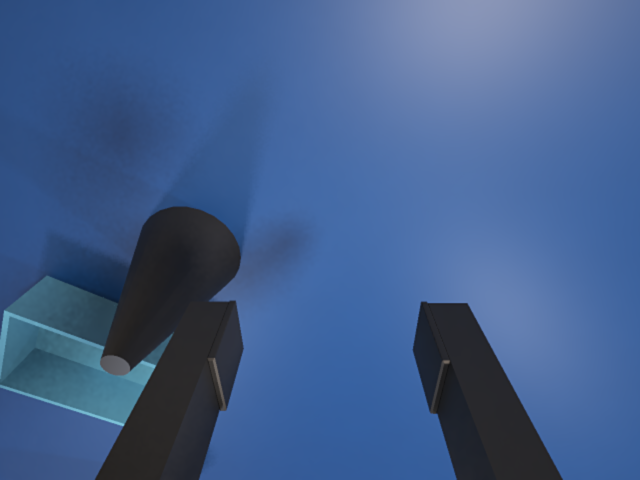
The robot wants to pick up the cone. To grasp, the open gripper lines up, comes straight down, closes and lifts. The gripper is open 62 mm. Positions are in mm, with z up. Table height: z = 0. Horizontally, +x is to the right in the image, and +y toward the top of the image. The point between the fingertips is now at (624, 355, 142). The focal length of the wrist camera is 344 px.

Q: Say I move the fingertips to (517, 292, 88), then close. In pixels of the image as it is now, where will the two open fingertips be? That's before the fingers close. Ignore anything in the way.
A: (90, 337) and (195, 338)

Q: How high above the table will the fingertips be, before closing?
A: 88 mm

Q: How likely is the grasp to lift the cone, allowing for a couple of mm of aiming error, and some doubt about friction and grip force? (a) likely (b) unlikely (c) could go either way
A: a
